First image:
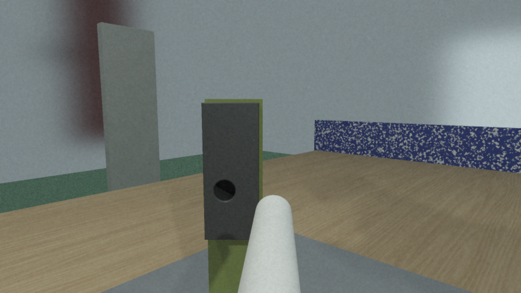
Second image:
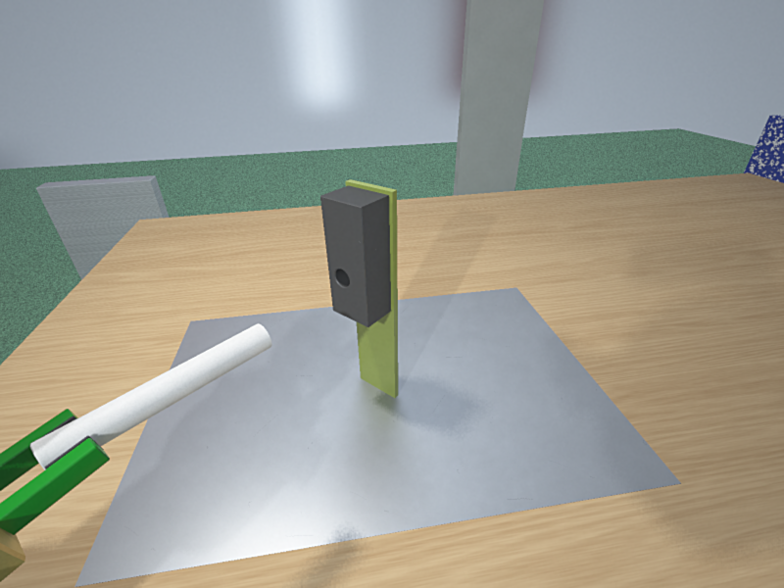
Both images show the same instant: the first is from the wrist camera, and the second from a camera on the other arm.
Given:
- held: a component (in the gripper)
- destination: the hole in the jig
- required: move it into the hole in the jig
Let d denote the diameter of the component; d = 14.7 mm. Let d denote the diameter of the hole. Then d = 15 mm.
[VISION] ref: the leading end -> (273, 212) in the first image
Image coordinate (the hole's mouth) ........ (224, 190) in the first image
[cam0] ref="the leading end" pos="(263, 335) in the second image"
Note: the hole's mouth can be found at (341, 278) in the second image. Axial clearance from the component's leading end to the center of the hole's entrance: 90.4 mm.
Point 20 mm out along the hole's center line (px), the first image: (220, 199)
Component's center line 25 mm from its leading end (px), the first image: (272, 238)
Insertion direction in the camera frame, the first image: [0.00, -0.13, 0.99]
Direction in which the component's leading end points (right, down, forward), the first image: [0.06, -0.14, 0.99]
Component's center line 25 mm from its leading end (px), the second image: (221, 359)
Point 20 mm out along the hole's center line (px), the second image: (322, 289)
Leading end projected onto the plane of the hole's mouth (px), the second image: (371, 271)
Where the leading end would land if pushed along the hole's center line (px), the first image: (268, 168)
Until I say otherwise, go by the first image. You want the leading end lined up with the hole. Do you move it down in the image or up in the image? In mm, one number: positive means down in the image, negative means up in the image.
16.0
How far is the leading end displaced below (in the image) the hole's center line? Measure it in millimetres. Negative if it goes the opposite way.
-16.0
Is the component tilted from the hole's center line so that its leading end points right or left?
Right
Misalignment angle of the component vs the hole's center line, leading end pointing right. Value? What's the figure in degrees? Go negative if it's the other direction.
3
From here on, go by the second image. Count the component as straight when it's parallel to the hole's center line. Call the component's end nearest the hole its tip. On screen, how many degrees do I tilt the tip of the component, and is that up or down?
2°, up
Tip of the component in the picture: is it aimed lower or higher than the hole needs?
lower
